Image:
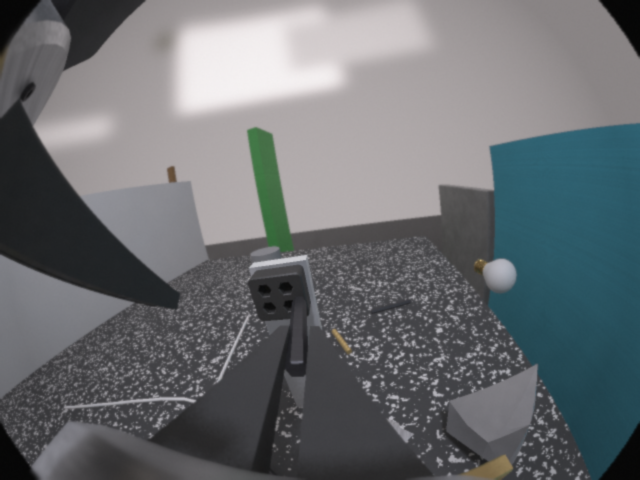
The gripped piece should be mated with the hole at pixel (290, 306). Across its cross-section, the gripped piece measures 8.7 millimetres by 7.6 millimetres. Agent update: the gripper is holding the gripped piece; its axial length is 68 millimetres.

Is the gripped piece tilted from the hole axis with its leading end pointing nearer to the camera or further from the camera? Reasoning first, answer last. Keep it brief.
Leading end at (299, 301)
50 mm back along its center line: (297, 343)
If it were straight, that would be at (287, 355)
The difference has a component of 13.0 px nearer to the camera
At about 1.66 px/mm, that's 13.0 / 1.66 = 7.8 mm
Its tail end leans asin(7.8 / 50) = 9° that way, so its leading end points further from the camera
Answer: further
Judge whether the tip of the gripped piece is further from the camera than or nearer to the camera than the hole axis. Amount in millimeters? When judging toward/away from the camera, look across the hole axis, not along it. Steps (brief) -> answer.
Leading end at (299, 301), hole at (290, 306)
Gap along the axis ≈ 1.6 mm
Pushed straight in, it lands at (299, 300)
Its miss has a component of 7.6 px nearer to the camera
Scale that way ≈ 1.33 px/mm
Offset = 7.6 / 1.33 = 5.7 mm
Answer: nearer, 5.7 mm
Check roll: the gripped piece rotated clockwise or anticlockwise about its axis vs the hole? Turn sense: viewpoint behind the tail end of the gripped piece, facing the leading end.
clockwise
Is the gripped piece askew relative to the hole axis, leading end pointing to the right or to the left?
left
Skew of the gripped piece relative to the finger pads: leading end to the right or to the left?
left
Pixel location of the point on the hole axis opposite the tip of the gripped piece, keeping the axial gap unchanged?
(289, 307)
